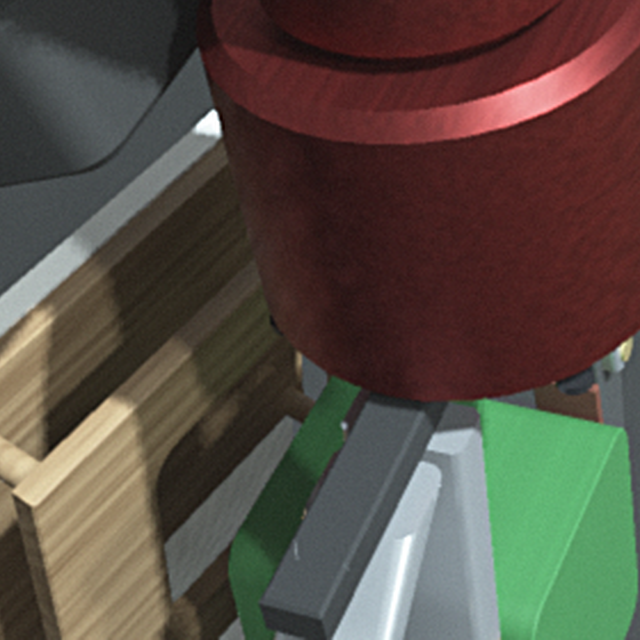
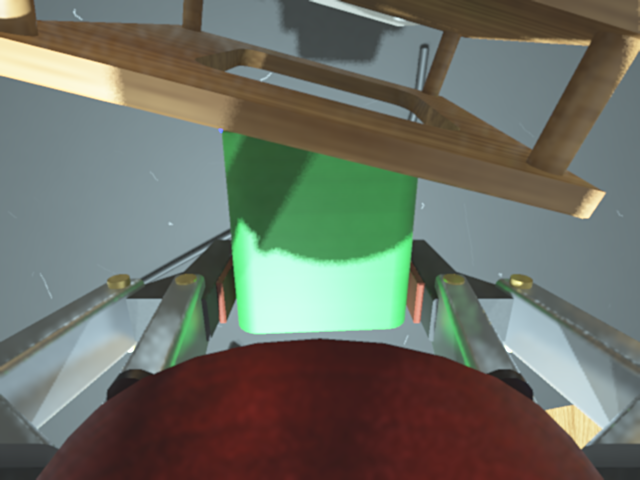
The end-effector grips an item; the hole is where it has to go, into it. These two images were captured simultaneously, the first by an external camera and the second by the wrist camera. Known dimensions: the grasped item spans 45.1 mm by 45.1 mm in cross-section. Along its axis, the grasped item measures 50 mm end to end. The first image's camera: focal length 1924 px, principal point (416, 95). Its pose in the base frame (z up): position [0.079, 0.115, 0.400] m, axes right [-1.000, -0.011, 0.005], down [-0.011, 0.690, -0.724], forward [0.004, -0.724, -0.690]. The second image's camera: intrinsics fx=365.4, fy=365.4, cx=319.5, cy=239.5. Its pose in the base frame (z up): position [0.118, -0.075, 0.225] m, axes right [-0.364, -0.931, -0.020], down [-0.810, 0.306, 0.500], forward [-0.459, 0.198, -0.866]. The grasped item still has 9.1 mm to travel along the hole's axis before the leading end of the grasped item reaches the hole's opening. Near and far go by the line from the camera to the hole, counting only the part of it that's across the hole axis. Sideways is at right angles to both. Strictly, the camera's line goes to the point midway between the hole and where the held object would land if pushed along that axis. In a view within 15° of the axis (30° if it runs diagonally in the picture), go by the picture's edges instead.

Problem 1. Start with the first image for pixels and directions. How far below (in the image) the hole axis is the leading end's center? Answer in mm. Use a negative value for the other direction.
+8

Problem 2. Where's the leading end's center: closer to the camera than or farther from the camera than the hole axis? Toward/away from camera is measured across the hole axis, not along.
farther

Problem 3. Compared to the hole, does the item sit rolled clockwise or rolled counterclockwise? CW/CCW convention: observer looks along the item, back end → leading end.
clockwise

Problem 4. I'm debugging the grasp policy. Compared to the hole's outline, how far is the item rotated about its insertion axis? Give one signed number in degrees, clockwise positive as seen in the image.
4°

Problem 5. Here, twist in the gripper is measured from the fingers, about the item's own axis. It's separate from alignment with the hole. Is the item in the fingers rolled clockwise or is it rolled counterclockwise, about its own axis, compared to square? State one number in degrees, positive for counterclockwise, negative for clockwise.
-4
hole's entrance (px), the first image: (258, 455)
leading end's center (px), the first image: (306, 544)
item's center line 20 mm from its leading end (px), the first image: (416, 571)
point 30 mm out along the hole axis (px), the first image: (408, 548)
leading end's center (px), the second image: (318, 125)
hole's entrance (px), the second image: (326, 101)
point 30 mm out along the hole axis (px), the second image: (297, 222)
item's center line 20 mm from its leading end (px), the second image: (318, 198)
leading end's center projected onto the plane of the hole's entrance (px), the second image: (327, 89)
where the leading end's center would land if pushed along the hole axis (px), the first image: (264, 516)
